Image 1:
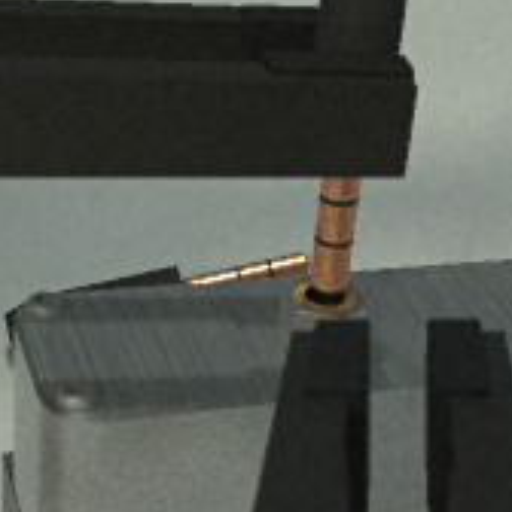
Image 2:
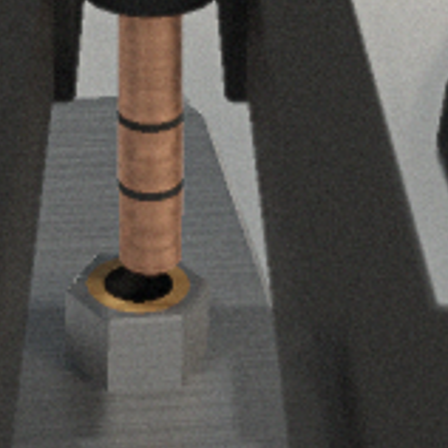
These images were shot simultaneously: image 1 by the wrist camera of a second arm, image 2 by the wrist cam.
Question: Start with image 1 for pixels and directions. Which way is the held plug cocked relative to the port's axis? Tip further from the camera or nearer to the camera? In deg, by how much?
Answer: 1° nearer
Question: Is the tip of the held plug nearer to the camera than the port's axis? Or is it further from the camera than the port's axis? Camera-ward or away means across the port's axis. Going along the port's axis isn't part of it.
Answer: Nearer
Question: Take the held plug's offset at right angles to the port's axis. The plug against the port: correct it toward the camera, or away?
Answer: away
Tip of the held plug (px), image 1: (328, 287)
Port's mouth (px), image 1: (325, 295)
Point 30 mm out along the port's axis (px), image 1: (349, 132)
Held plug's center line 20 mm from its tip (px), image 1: (341, 178)
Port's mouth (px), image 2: (138, 283)
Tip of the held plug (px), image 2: (150, 263)
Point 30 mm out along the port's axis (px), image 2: (144, 10)
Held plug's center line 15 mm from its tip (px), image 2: (150, 131)
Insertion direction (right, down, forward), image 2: [-0.02, 0.95, 0.32]
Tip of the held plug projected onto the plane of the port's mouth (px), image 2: (149, 284)
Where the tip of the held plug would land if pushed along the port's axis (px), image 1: (326, 299)
